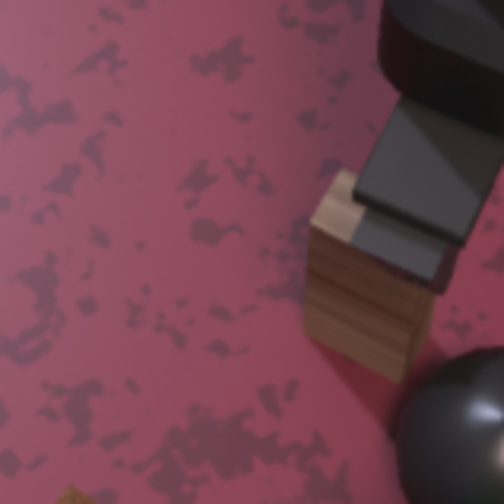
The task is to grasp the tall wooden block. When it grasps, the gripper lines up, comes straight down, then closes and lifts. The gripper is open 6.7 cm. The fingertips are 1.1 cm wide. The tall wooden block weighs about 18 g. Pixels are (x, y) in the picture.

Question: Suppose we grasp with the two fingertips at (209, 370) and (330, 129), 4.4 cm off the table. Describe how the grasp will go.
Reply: The fingers miss it, and close on air.
